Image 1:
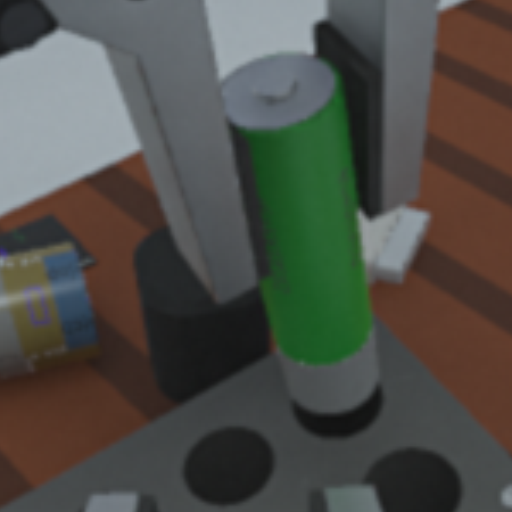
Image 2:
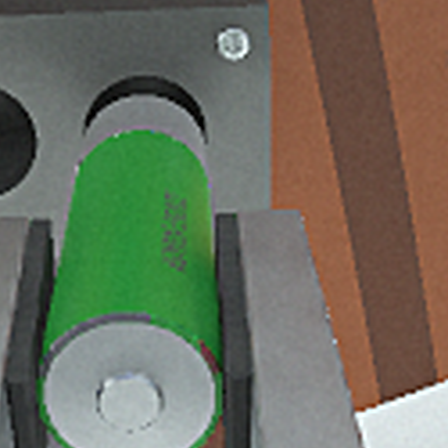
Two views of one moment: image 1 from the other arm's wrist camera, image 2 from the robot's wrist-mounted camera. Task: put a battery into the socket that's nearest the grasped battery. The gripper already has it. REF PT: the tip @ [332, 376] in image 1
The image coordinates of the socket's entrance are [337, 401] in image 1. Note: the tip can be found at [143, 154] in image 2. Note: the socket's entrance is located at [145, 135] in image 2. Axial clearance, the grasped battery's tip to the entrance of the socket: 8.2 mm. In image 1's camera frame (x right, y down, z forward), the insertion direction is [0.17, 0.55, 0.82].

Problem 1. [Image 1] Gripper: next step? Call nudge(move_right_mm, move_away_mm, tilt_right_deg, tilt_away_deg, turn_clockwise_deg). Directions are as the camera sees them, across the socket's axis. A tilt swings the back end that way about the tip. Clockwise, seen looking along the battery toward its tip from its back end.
nudge(0.0, 0.0, 0, 0, 0)
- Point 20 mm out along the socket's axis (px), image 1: [325, 338]
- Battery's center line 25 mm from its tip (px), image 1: [315, 290]
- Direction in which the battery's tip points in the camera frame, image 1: [0.18, 0.55, 0.82]
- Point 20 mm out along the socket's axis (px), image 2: [142, 185]
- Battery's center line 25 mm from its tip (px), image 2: [139, 224]
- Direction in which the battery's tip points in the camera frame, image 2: [-0.01, -0.35, 0.94]
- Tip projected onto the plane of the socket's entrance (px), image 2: [144, 134]
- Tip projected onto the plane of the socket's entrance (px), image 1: [337, 401]
